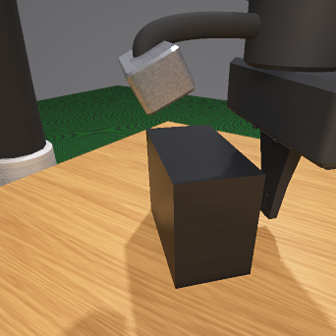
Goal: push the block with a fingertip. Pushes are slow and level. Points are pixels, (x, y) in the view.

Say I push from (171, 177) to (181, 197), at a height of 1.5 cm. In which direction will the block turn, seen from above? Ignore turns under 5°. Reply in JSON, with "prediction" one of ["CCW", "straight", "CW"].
{"prediction": "straight"}

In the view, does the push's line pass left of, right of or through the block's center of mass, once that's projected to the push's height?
Through it

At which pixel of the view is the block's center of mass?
(194, 196)

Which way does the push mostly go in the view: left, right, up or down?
down
